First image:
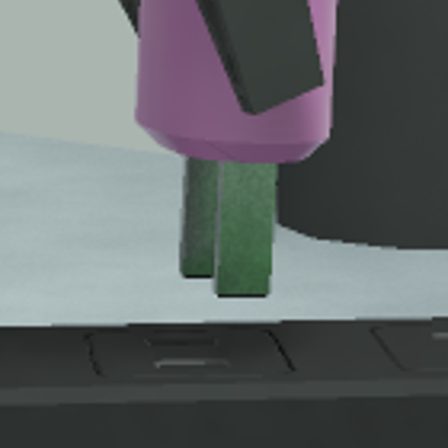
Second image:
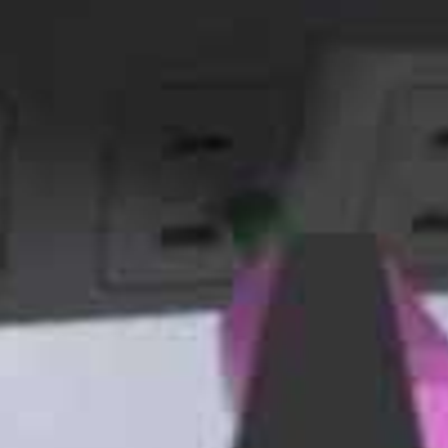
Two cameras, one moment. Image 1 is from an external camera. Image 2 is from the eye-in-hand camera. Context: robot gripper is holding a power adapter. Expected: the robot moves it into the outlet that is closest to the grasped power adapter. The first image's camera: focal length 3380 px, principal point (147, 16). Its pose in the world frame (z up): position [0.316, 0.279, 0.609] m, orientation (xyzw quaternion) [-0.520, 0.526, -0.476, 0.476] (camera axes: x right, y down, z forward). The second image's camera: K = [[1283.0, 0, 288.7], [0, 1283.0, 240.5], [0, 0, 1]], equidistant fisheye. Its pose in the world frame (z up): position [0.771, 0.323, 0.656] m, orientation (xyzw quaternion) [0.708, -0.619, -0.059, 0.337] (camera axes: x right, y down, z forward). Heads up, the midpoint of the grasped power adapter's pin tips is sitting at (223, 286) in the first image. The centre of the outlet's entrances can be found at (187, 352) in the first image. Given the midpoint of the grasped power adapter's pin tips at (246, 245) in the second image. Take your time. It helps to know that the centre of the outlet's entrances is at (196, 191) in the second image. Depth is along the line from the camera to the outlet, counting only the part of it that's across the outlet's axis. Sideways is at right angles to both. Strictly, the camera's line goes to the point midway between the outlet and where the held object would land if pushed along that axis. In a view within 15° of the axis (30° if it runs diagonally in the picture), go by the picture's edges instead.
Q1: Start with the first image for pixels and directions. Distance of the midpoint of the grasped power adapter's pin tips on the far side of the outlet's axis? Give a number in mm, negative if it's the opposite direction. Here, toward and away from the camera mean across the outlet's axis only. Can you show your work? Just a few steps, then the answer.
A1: The first image: leading end at (223, 286), outlet at (187, 352)
The second image: leading end at (246, 245), outlet at (196, 191)
Let g be the gap along the axis, d the offset away from the first image's camera, and s the offset to the right in the first image
s ≈ 4.2 mm
In the first image it looks 7.4 mm out along the axis: 0.98 g + 0.19 d = 7.4
In the second image it looks 8.1 mm out along the axis: 0.59 g - 0.65 d + 0.48 s = 8.1
Solving: g = 8.0 mm, d = -2.1 mm
Answer: -2.1
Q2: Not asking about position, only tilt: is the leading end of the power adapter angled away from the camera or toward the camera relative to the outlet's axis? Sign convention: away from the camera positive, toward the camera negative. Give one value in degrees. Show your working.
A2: If it were straight, the power adapter would be seen about 80° from end-on
It's seen about 81° from end-on
Its tail end leans 81 - 80 = 1° away from the camera, so its leading end points toward the camera
Answer: -1
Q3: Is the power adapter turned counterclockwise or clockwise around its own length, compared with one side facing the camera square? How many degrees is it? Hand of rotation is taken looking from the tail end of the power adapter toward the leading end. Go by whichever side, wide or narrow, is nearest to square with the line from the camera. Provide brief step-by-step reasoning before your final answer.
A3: Across its leading end, its midline runs from (197, 287) to (249, 286)
Square to the camera, that would run from (195, 285) to (251, 288)
So it's rolled about 19° counterclockwise
Answer: 19° counterclockwise
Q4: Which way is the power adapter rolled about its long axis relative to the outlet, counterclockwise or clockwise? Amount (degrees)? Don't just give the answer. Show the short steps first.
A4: Across its leading end, its midline runs from (197, 287) to (249, 286)
Matched to the outlet, that would run from (195, 286) to (250, 287)
So it's rolled about 13° counterclockwise
Answer: 13° counterclockwise
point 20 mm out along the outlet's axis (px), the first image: (186, 179)
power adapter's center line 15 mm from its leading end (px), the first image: (229, 156)
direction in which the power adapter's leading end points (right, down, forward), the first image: [-0.05, 1.00, 0.09]
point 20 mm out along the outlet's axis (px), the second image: (249, 289)
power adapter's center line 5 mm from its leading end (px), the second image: (262, 269)
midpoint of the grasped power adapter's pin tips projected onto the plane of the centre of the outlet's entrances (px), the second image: (225, 208)
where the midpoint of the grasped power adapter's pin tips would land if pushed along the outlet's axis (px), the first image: (223, 356)
